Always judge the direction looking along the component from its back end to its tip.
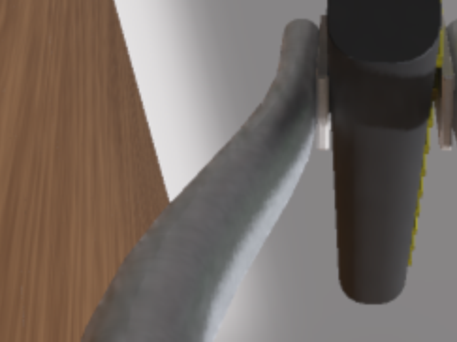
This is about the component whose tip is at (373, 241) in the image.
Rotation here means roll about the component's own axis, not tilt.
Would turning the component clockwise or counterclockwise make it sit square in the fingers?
Counterclockwise
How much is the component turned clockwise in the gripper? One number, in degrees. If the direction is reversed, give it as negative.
+2
